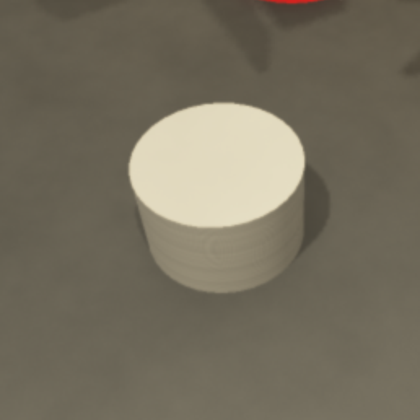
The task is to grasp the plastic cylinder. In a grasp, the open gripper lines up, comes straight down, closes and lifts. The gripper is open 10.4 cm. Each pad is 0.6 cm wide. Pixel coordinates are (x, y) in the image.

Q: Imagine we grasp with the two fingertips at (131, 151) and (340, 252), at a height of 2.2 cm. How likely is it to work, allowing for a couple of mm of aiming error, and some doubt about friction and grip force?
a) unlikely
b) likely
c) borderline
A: b
